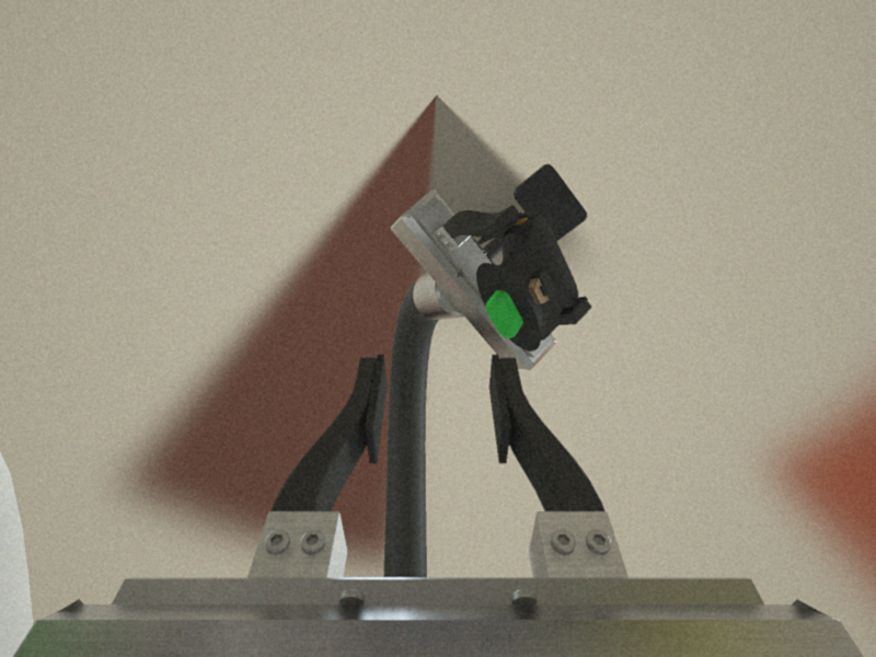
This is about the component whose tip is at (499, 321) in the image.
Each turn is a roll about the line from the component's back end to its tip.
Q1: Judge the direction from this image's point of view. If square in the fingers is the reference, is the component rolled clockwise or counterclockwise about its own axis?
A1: Clockwise

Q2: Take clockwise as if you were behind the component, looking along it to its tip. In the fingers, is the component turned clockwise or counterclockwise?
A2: Counterclockwise

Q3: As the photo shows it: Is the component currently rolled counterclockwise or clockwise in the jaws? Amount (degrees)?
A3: Clockwise, 14 deg
